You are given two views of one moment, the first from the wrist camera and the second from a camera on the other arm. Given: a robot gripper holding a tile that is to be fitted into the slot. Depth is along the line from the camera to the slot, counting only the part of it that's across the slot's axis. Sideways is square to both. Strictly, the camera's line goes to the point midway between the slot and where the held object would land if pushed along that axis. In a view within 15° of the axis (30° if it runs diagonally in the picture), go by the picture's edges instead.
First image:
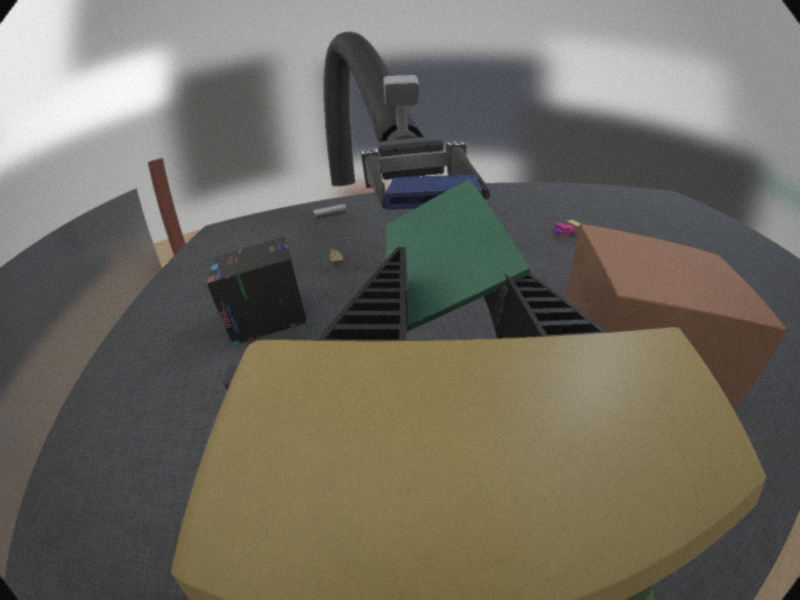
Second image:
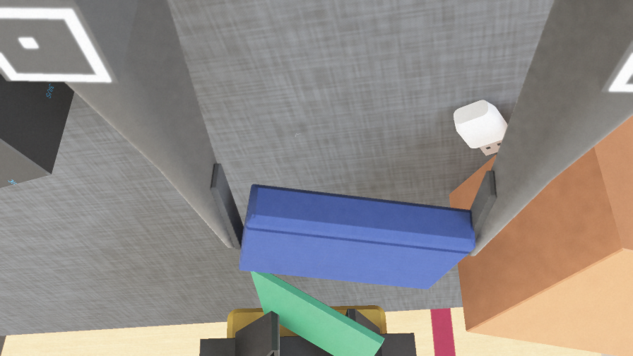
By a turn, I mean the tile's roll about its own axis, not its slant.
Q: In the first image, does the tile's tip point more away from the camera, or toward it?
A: Away
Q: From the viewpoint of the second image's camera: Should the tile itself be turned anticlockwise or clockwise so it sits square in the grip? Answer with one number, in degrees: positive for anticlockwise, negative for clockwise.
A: +32
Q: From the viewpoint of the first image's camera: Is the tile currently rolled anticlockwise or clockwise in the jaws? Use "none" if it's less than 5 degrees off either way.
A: Anticlockwise
